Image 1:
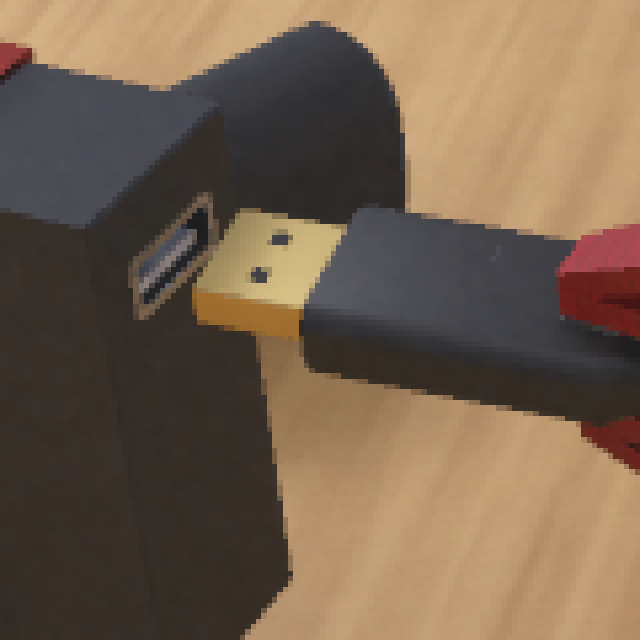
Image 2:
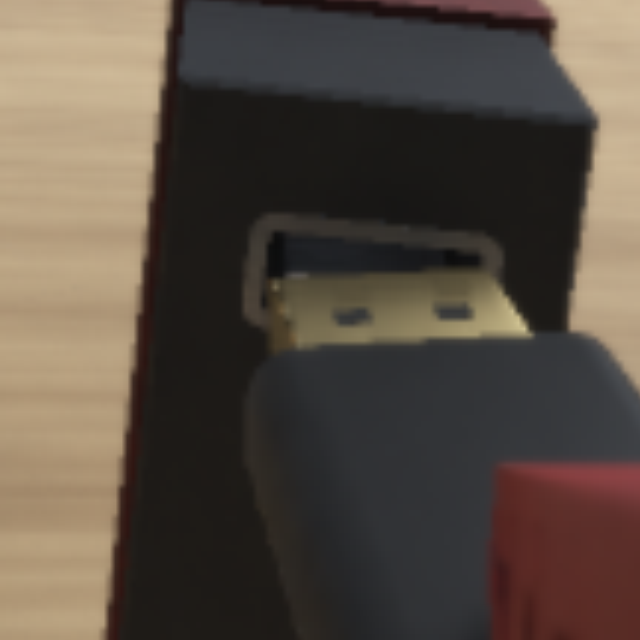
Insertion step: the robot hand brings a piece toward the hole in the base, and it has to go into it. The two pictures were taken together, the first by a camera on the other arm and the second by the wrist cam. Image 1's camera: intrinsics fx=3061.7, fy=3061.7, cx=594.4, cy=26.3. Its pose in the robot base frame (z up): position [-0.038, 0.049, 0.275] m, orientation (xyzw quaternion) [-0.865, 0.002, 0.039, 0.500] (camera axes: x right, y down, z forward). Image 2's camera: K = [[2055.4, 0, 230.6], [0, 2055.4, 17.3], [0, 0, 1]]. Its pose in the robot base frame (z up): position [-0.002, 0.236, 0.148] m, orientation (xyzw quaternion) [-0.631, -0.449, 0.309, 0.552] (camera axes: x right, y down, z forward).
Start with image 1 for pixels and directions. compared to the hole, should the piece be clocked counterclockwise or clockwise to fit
clockwise
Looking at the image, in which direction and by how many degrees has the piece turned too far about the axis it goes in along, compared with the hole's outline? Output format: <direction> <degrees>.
counterclockwise 6.1
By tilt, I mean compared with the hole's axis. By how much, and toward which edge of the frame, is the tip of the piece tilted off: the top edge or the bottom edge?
2.7° toward the bottom edge
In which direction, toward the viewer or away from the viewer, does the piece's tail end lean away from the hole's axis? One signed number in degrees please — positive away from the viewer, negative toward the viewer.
8.6
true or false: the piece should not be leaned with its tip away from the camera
false
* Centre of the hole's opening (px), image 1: (174, 255)
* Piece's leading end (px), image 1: (217, 264)
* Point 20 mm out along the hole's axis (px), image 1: (353, 297)
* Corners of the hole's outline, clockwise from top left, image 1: (135, 269), (204, 201), (211, 242), (142, 310)
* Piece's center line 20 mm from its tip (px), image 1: (413, 300)
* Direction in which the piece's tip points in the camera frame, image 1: [-0.95, -0.15, 0.27]
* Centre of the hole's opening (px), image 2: (372, 281)
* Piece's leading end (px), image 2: (379, 310)
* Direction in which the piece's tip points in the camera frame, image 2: [-0.14, -0.27, 0.95]
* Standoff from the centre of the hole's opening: 5 mm
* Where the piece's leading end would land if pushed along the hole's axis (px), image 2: (373, 280)
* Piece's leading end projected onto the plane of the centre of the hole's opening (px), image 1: (174, 254)
